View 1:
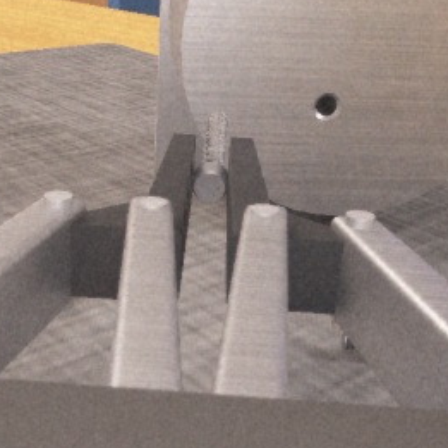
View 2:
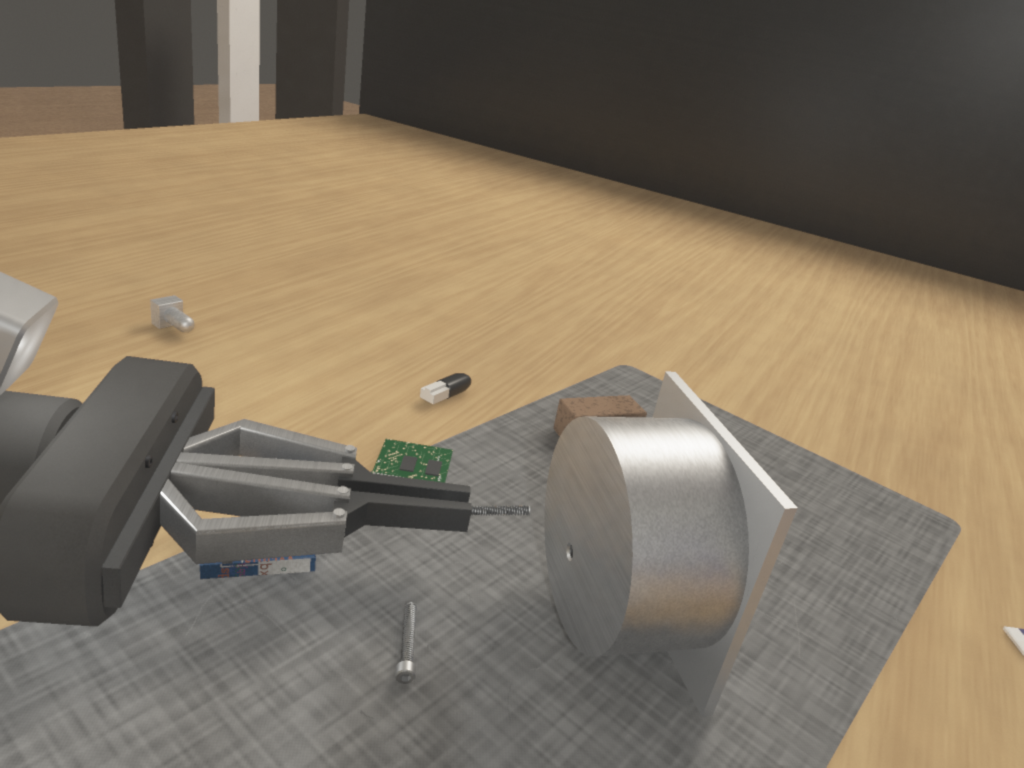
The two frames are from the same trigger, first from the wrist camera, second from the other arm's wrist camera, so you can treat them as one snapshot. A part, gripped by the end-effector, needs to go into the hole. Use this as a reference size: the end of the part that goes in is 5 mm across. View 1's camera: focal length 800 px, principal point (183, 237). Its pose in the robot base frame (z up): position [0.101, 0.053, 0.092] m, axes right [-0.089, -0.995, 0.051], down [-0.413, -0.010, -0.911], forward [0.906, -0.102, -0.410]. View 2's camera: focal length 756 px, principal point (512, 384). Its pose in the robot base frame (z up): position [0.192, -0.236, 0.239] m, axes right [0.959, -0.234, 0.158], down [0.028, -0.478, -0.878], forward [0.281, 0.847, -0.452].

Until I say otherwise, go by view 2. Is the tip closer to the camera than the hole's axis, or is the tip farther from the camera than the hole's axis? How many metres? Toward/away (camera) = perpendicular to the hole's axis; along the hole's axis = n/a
0.0249 m farther
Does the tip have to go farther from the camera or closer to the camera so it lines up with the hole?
Closer
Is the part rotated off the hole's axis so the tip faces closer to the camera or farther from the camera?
Closer
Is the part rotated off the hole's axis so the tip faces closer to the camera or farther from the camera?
Closer
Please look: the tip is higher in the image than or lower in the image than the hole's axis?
Higher
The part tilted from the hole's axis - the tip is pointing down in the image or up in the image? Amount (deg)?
1° down
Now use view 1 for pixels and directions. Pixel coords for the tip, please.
(218, 120)
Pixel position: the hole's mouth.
(327, 106)
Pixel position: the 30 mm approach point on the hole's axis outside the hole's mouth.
(359, 140)
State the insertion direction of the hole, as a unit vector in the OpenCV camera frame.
[-0.09, -0.41, 0.91]
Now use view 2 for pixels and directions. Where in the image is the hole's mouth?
(569, 551)
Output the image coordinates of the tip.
(529, 510)
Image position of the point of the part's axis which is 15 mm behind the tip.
(496, 510)
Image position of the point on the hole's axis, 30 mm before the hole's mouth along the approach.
(500, 554)
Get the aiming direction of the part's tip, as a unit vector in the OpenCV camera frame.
[1.00, 0.00, 0.08]
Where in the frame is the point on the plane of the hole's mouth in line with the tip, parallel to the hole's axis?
(548, 509)
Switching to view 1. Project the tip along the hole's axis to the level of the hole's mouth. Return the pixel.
(213, 110)
